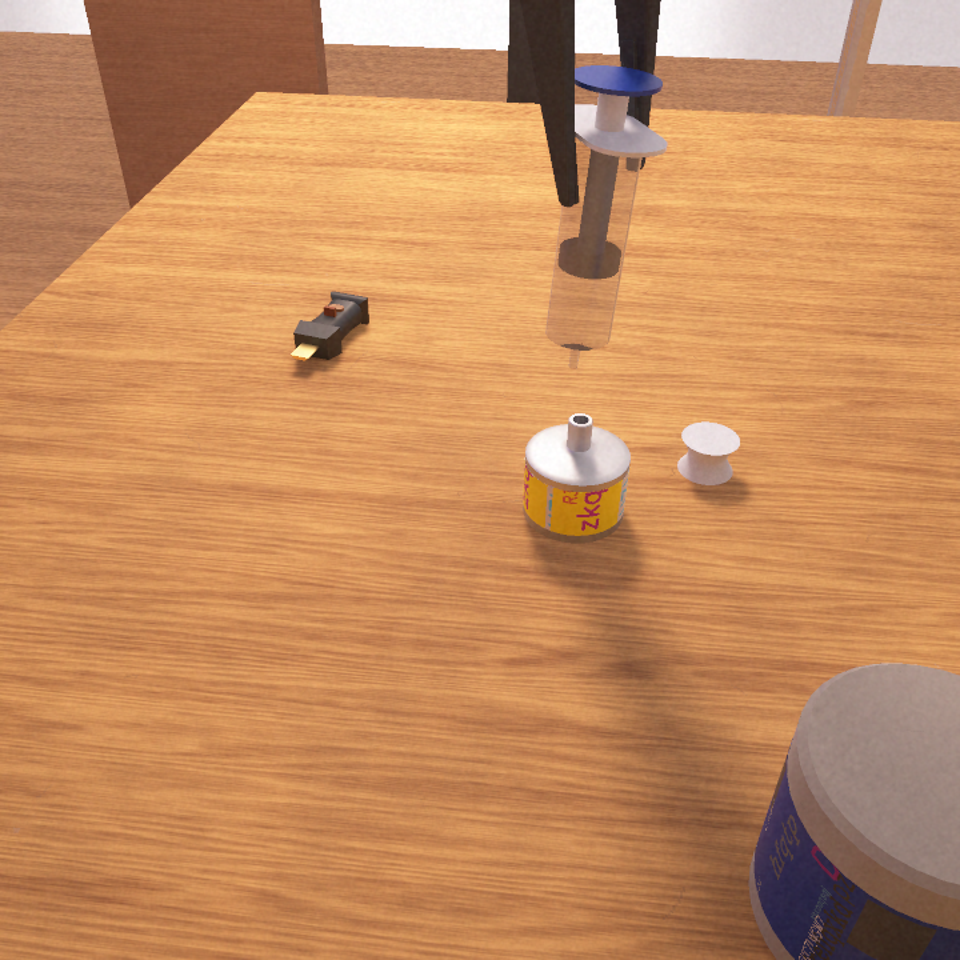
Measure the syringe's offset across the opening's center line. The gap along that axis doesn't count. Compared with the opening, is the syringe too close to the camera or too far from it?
Too far
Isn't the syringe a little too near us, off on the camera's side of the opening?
No
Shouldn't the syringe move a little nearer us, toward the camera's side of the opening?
Yes
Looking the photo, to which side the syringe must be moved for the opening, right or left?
Right
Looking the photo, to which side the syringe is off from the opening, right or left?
Left
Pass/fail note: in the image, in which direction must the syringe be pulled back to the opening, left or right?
Right
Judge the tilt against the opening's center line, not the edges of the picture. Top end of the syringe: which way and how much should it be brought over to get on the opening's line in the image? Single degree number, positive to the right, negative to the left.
-4°
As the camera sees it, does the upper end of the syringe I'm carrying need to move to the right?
No
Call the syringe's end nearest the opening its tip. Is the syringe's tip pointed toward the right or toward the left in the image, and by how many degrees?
Toward the left, 4°
